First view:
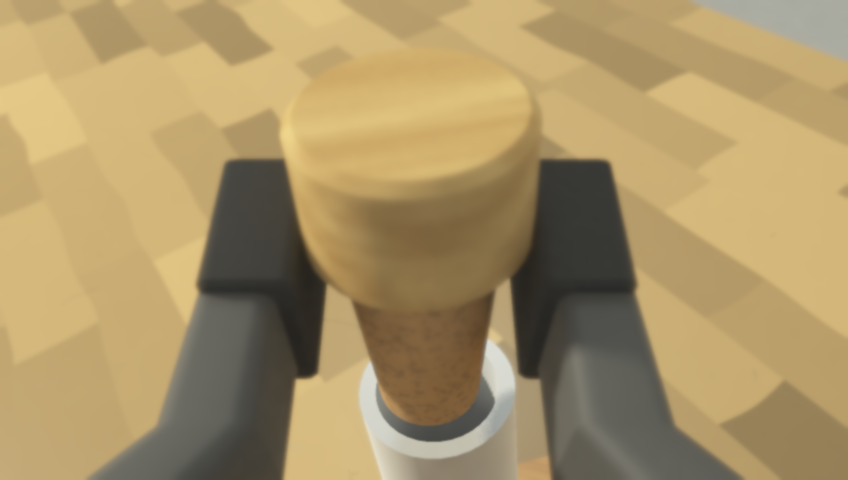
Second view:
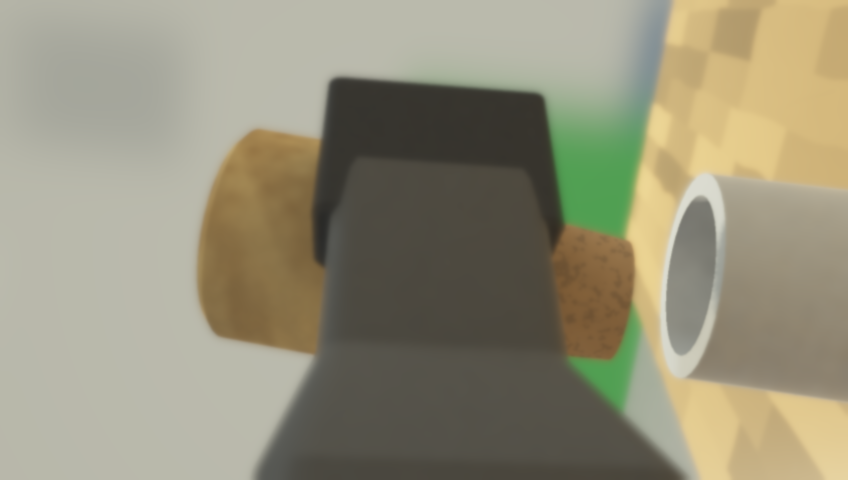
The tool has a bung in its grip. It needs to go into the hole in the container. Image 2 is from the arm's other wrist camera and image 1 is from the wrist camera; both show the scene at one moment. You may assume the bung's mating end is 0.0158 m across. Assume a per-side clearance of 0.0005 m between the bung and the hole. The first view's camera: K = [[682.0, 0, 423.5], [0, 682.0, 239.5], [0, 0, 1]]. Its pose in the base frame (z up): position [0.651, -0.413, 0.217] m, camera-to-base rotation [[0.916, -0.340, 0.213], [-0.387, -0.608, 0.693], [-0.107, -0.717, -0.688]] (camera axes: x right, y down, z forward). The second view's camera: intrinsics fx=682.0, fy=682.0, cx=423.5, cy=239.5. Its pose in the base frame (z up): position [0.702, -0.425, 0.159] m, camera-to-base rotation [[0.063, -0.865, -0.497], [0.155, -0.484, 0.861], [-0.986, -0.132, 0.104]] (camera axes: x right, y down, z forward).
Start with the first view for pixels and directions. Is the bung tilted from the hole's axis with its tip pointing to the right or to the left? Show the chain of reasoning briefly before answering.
Tip at [429, 381]
30 mm back along its center line: [416, 195]
If it were straight, that would be at [397, 198]
The difference has a component of 19.2 px to the right
At about 10.64 px/mm, that's 19.2 / 10.64 = 1.8 mm
Its back end leans asin(1.8 / 30) = 3° that way, so its tip points to the left
Final answer: Left

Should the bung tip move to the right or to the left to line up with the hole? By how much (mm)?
Right, 0.8 mm

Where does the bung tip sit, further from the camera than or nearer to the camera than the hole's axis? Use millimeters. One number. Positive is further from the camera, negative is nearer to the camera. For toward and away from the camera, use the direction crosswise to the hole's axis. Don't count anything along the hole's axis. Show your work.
The first view: tip at [429, 381], hole at [436, 386]
The second view: tip at [617, 299], hole at [688, 275]
Let g be the gap along the axis, d the offset away from the first view's camera, and s the offset to the right in the first view
s ≈ -0.8 mm
In the first view it looks 0.7 mm out along the axis: 0.56 g + 0.83 d + 0.01 s = 0.7
In the second view it looks 6.4 mm out along the axis: 0.96 g + 0.19 d - 0.19 s = 6.4
Solving: g = 7.3 mm, d = -4.1 mm
Final answer: -4.1
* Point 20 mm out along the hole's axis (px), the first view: [420, 288]
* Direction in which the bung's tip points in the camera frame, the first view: [0.05, 0.73, 0.69]
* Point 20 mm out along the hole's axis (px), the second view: [496, 249]
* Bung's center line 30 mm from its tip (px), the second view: [328, 248]
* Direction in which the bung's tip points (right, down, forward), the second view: [0.98, 0.17, -0.06]
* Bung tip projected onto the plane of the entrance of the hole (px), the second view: [690, 310]
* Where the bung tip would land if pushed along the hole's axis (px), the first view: [435, 413]

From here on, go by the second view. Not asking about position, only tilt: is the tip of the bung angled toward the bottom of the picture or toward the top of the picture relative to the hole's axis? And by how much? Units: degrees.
Down, 2°

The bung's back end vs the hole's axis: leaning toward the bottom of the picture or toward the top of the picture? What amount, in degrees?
Up, 2°
